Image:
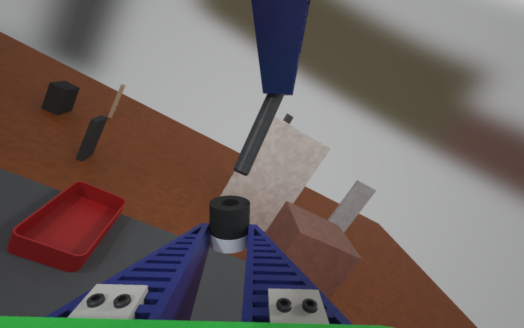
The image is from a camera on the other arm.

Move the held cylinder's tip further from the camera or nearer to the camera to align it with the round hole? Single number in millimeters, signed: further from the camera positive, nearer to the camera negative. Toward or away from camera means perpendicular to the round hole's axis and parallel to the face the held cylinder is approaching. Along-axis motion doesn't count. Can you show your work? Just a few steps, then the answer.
Tip at x=239, y=173, round hole at x=229, y=202
Gap along the axis ≈ 20.5 mm
Pushed straight in, it lands at x=239, y=207
Its miss has a component of 5.4 px nearer to the camera
Scale that way ≈ 0.64 px/mm
Offset = 5.4 / 0.64 = 8.4 mm
Answer: +8.4
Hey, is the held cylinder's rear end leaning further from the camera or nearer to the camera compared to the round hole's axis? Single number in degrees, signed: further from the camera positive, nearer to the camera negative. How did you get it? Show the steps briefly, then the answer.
If it were straight, the held cylinder would be seen about 75° from end-on
It's seen about 90° from end-on
Its rear end leans 90 - 75 = 15° further from the camera, so its tip points nearer to the camera
Answer: +15
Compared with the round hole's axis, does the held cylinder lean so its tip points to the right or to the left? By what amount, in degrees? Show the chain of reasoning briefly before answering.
Tip at x=239, y=173
30 mm back along its center line: x=261, y=125
If it were straight, that would be at x=240, y=119
The difference has a component of 21.8 px to the right
At about 1.82 px/mm, that's 21.8 / 1.82 = 12.0 mm
Its rear end leans asin(12.0 / 30) = 24° that way, so its tip points to the left
Answer: Left, 24°
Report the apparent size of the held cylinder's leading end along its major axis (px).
12 px
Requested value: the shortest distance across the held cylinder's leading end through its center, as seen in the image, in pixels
0 px
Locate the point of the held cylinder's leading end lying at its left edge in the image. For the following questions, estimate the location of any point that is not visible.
x=234, y=171
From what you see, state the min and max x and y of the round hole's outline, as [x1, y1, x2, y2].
[220, 199, 239, 206]
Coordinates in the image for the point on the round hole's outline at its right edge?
x=239, y=202
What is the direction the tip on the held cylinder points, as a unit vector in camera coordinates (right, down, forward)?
[-0.41, 0.91, -0.06]
